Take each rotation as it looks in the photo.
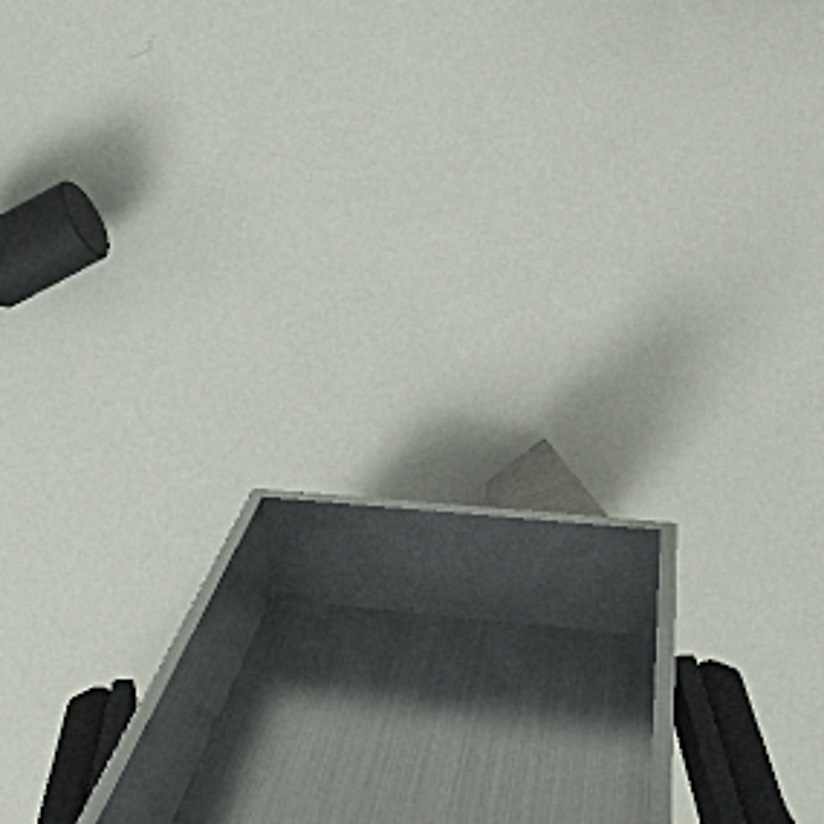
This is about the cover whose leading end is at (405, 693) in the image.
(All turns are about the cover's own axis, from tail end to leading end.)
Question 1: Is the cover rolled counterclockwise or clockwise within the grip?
clockwise
